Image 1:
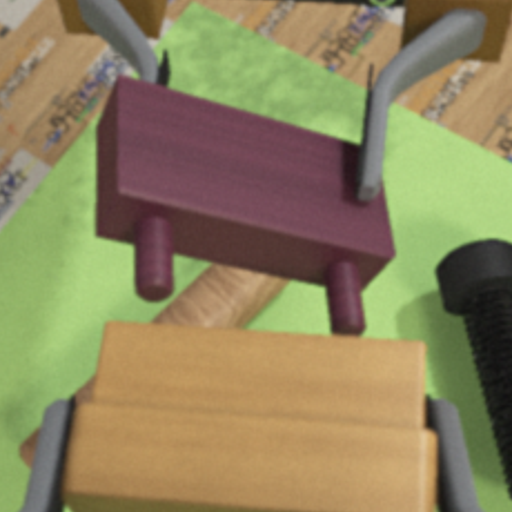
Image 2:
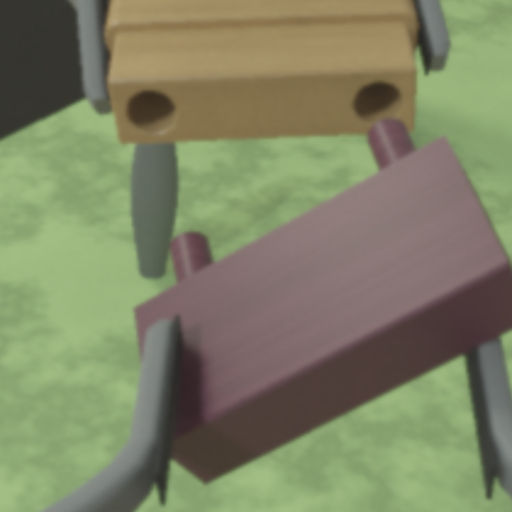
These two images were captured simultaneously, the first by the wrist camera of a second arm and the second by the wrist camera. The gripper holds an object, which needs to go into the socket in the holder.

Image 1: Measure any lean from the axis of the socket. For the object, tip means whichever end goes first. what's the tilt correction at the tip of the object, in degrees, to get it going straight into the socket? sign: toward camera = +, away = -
-4°
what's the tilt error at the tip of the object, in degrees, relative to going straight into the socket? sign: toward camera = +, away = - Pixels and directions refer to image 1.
+4°
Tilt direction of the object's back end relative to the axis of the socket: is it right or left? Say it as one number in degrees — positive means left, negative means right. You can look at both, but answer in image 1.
+9
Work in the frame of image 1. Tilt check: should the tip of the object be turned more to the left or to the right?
left
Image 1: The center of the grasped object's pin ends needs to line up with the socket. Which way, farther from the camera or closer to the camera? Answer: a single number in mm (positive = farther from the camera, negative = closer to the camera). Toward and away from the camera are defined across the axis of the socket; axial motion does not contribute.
-7.0
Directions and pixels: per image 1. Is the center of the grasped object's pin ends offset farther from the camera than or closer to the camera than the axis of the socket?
farther
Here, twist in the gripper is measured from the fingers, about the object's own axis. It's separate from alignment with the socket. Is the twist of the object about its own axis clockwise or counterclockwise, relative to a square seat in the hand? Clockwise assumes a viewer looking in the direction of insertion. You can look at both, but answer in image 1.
counterclockwise
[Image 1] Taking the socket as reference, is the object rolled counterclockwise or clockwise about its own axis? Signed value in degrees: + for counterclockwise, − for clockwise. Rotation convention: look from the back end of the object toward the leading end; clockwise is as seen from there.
+27
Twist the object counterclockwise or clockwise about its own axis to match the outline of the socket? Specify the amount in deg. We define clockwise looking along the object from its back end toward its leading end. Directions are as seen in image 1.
27° clockwise
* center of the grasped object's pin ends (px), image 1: (256, 314)
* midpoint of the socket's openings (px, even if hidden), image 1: (263, 348)
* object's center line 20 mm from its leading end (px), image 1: (246, 203)
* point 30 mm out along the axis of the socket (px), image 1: (283, 163)
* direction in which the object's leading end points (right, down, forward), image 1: [0.06, 0.88, -0.47]
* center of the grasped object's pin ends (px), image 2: (285, 188)
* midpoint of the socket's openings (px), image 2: (265, 108)
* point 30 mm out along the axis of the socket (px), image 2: (269, 254)
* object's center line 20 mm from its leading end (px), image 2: (318, 295)
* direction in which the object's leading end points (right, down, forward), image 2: [-0.23, -0.72, 0.65]
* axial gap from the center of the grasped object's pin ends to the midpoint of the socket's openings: 8.9 mm
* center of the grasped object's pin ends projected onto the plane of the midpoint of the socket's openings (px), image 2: (283, 149)
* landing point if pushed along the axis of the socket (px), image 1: (249, 370)
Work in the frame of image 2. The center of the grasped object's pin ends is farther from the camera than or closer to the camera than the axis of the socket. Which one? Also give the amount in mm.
6.8 mm farther
